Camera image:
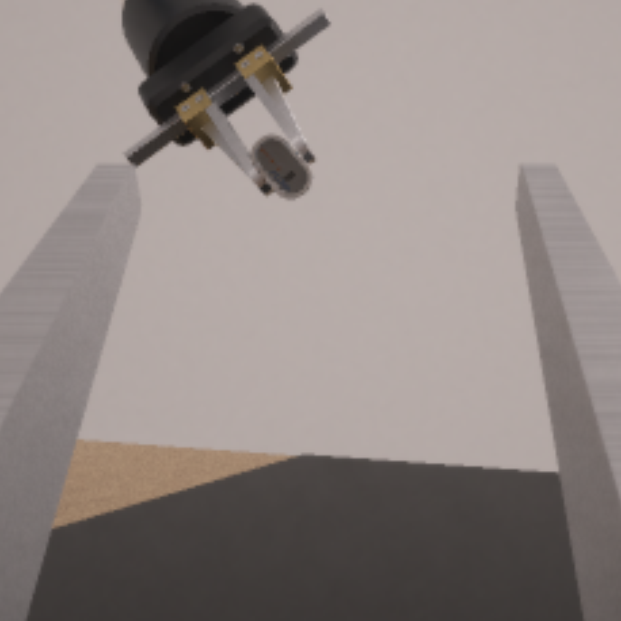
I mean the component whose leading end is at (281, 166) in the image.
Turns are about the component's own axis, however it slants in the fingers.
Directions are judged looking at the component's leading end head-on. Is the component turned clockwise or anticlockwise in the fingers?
Anticlockwise
